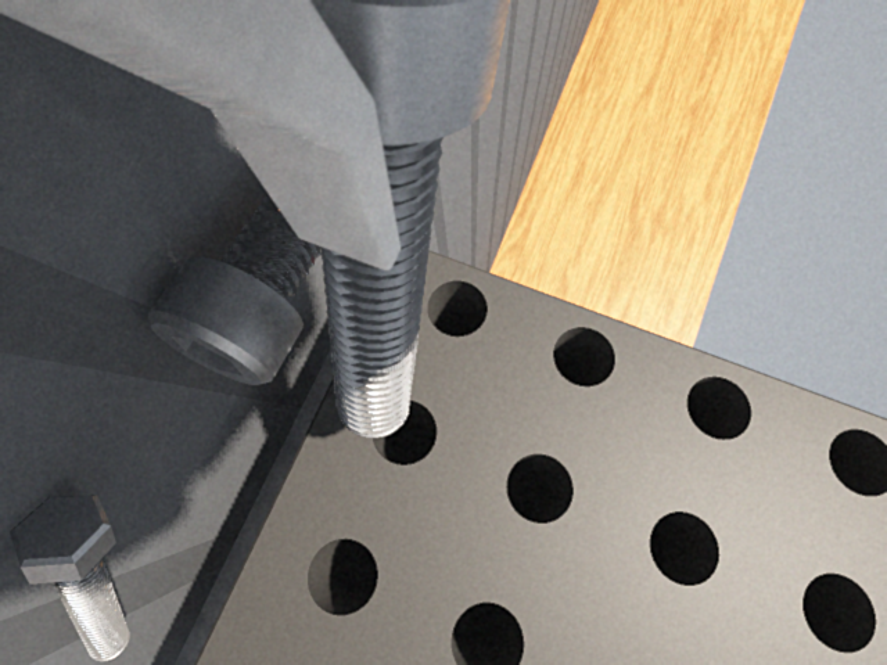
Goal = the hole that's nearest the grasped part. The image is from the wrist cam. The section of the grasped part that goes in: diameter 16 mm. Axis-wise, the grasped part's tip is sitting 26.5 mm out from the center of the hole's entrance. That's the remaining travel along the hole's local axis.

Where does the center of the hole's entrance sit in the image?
(404,431)
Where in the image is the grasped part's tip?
(373,406)
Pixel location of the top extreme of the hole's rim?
(405,399)
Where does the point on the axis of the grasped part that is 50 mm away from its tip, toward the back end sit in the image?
(375,245)
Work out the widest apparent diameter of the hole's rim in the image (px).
66 px
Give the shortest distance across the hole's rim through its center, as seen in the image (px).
64 px
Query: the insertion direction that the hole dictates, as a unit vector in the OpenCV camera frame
[0.00, 0.31, 0.95]
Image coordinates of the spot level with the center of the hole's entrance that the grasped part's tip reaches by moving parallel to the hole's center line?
(385,424)
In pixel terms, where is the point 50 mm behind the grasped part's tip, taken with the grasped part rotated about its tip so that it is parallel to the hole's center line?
(325,338)
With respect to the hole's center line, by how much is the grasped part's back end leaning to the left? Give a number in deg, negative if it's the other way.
-7
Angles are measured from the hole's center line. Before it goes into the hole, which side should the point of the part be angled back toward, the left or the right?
It should be angled back toward the right.
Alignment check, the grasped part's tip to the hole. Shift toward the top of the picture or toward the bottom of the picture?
down
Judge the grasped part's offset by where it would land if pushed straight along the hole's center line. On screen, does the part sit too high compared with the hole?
Yes
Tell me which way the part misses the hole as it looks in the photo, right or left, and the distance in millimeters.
Left, 5.1 millimeters
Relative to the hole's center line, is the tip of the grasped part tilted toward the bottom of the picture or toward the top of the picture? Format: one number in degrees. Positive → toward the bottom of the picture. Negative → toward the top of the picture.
18
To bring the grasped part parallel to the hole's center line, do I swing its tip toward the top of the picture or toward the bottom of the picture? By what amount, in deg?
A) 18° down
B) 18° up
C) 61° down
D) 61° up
B
